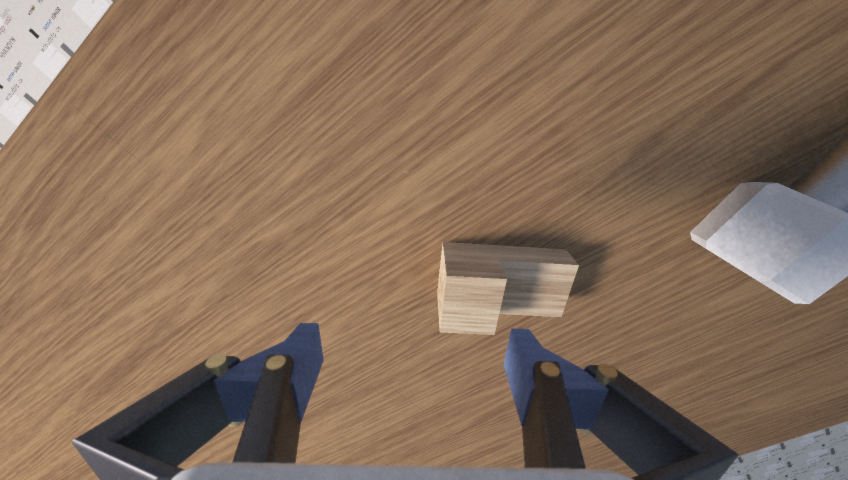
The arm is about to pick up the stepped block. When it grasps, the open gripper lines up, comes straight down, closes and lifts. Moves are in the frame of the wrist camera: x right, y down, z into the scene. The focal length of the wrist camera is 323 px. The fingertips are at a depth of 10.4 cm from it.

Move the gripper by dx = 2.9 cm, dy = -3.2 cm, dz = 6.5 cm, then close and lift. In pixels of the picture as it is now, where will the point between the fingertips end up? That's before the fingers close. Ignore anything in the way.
[473, 244]

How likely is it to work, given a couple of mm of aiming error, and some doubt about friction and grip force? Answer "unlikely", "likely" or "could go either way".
could go either way

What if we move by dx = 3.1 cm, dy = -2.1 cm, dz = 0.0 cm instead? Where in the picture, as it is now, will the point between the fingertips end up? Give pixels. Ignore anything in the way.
[512, 279]

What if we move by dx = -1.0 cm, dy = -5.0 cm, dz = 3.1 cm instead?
[391, 201]

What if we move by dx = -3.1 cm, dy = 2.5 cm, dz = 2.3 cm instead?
[338, 389]

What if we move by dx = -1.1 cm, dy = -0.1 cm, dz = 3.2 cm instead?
[391, 318]

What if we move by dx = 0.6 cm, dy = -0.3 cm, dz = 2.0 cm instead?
[431, 320]

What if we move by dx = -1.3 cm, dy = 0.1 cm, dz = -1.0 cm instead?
[368, 359]
